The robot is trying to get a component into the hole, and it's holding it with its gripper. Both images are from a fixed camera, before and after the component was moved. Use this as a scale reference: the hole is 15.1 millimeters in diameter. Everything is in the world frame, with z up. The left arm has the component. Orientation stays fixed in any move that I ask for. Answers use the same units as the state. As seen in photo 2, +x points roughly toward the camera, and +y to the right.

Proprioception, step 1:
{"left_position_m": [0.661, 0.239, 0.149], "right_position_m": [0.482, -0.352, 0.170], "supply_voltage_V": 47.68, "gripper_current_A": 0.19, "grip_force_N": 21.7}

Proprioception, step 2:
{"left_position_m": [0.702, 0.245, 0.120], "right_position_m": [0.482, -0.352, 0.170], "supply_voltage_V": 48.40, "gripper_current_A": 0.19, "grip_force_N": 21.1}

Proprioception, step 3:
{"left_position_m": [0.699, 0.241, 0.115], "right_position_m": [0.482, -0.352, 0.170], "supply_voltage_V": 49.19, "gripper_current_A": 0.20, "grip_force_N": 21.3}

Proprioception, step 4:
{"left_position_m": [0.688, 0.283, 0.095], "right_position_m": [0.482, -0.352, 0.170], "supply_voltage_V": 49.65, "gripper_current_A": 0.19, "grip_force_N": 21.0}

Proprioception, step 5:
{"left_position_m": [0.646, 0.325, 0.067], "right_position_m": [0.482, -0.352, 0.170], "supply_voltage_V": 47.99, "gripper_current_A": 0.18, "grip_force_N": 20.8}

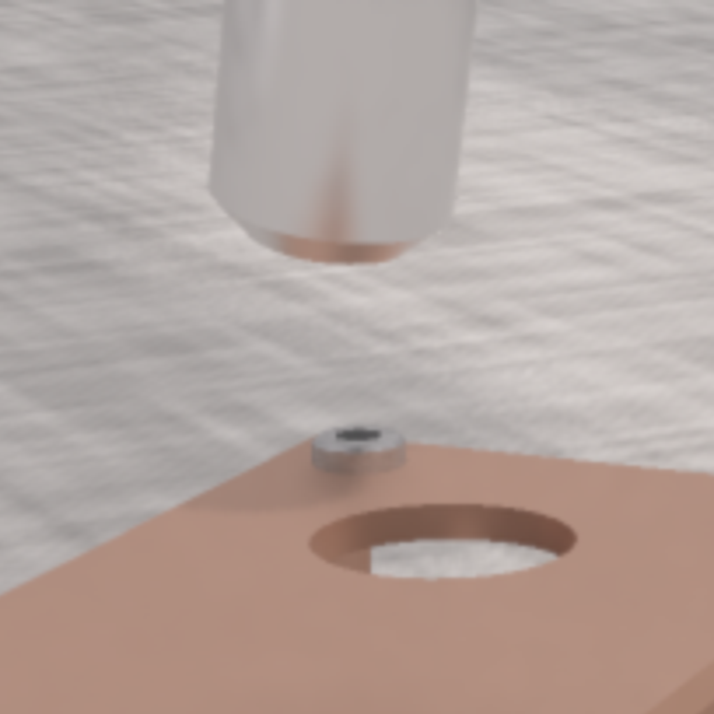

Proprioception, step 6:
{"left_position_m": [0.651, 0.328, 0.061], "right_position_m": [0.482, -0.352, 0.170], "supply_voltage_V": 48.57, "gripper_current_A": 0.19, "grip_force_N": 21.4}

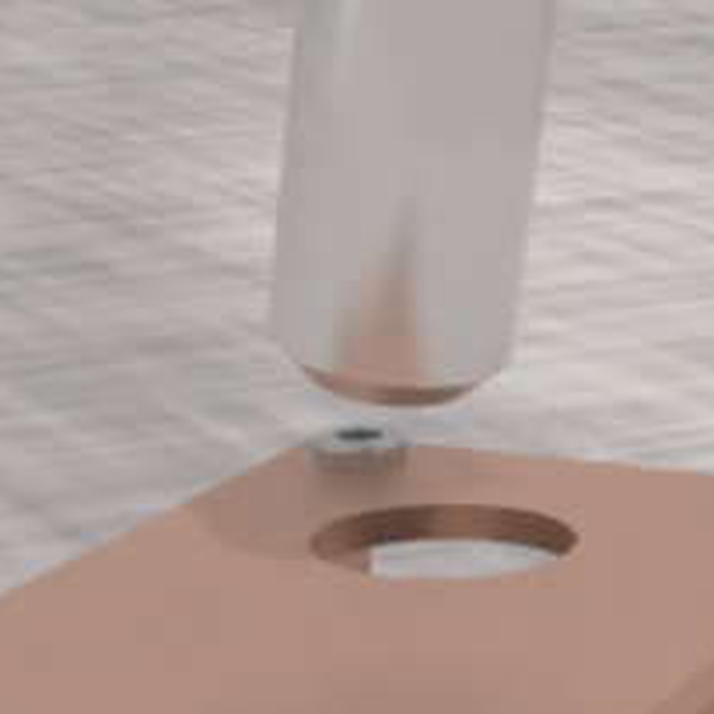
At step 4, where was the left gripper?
[0.688, 0.283, 0.095]
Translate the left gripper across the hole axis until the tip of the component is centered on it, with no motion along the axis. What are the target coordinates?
[0.644, 0.331, 0.061]
